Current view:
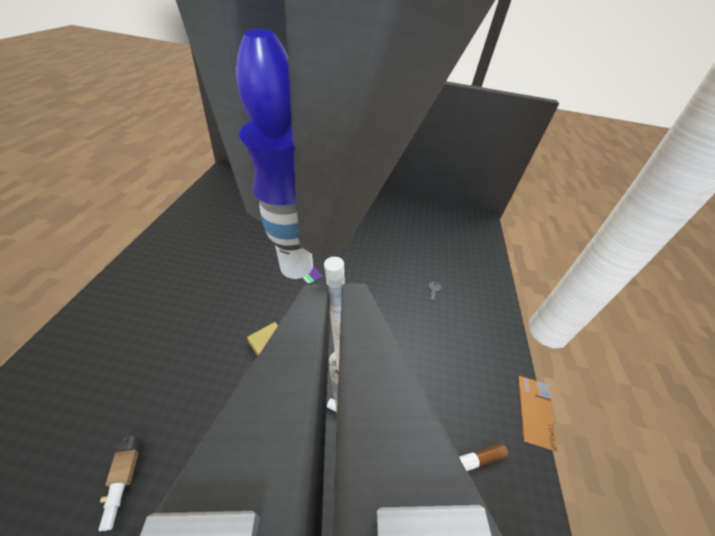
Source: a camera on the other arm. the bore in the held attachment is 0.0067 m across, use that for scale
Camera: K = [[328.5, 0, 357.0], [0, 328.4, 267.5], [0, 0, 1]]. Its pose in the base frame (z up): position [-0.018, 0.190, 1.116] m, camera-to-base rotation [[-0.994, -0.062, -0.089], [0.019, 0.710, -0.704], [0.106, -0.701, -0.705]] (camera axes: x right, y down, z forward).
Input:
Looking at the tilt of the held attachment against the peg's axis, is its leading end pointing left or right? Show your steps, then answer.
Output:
Leading end at [296, 266]
50 mm back along its center line: [271, 109]
If it were straight, that would be at [262, 103]
The difference has a component of 8.7 px right
At about 4.87 px/mm, that's 8.7 / 4.87 = 1.8 mm
Its rear end leans asin(1.8 / 50) = 2° that way, so its leading end points left
Answer: left
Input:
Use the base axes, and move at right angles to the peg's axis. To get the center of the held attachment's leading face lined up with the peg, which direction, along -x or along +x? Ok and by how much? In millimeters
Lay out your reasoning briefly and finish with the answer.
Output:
Move right ≈ 12.0 mm, along [-0.98, -0.17, 0.12]
Move farther from the camera ≈ -0.6 mm, along [0.17, -0.98, 0.00]
x: 12.0 × -0.98 + -0.6 × 0.17 = -11.9 mm
Answer: -x, 11.9 mm
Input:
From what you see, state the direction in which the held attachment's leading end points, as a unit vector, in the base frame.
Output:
[-0.07, -0.08, -0.99]
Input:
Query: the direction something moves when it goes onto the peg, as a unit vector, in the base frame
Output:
[-0.12, -0.02, -0.99]
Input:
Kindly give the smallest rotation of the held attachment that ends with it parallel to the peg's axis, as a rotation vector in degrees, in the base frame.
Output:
[4, 3, 0]
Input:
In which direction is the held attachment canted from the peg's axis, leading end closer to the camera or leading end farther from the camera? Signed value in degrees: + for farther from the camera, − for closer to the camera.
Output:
4
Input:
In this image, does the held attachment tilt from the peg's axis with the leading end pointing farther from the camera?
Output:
yes
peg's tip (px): [334, 263]
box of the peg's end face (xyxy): [324, 257, 343, 270]
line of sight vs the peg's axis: 45°
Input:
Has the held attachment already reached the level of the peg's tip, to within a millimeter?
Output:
yes
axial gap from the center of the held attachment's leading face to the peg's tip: 0.5 mm
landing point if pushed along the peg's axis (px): [297, 267]
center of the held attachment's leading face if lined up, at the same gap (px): [333, 262]
